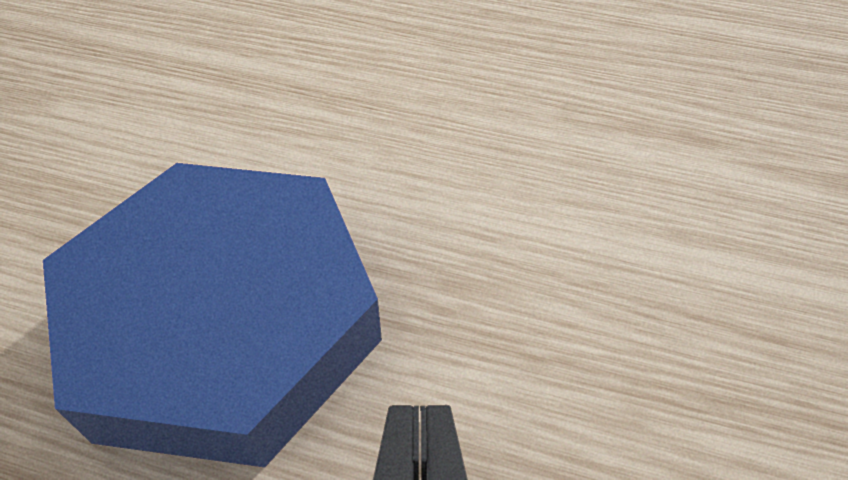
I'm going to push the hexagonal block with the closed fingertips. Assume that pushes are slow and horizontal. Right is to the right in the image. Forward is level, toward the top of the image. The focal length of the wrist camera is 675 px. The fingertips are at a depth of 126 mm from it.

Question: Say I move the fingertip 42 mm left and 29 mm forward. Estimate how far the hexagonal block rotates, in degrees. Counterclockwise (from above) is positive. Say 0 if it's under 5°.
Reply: 0

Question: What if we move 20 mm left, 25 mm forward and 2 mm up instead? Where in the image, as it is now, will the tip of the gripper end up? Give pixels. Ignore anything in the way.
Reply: [325, 307]

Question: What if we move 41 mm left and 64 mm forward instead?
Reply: [253, 175]

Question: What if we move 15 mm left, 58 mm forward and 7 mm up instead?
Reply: [354, 171]
